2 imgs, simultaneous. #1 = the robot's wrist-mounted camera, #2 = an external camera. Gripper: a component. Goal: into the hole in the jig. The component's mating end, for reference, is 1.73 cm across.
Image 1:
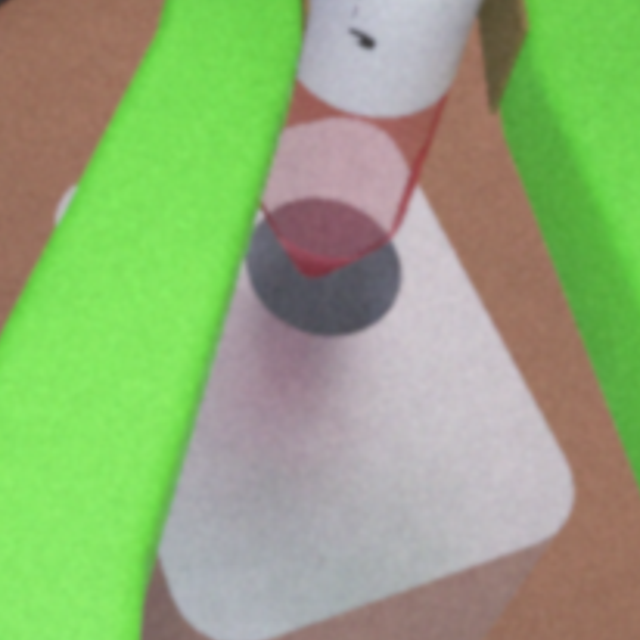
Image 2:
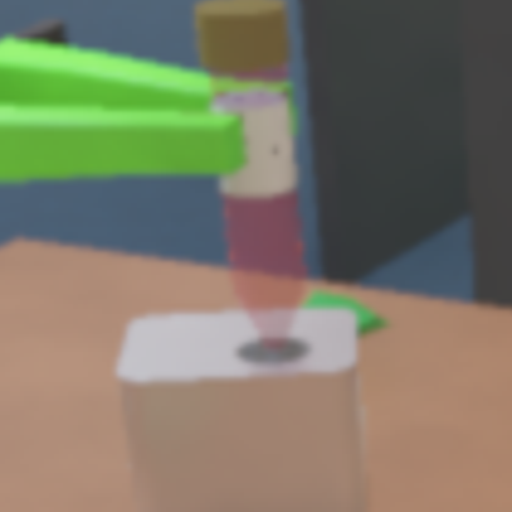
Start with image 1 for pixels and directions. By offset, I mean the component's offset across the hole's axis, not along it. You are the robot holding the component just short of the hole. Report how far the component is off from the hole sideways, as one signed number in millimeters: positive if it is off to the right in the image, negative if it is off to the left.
-1.4 mm

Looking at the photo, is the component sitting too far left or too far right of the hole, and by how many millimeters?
Too far left, 1.4 mm
